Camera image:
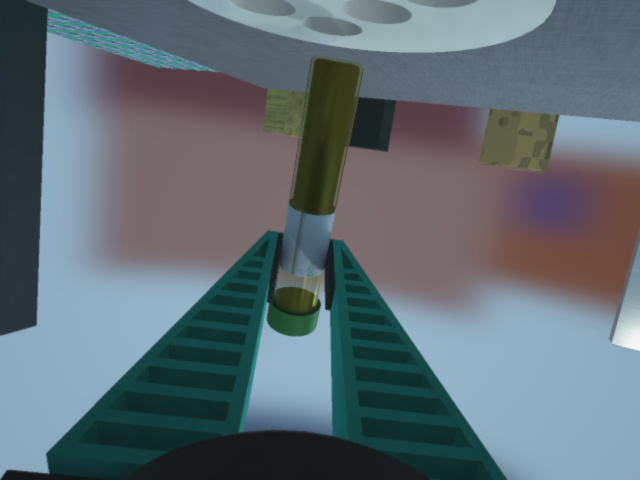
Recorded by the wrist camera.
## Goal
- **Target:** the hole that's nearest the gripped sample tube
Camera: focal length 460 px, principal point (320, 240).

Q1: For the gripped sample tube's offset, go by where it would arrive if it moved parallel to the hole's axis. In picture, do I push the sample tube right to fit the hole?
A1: No

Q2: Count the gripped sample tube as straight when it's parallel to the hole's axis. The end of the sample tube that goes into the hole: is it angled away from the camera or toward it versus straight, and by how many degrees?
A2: Toward the camera, 15°

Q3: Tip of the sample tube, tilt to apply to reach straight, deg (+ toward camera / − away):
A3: -15°

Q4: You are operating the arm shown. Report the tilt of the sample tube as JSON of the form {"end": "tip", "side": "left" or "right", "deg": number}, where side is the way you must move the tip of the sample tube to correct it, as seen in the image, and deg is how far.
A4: {"end": "tip", "side": "left", "deg": 2}

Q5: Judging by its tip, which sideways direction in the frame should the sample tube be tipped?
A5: Left
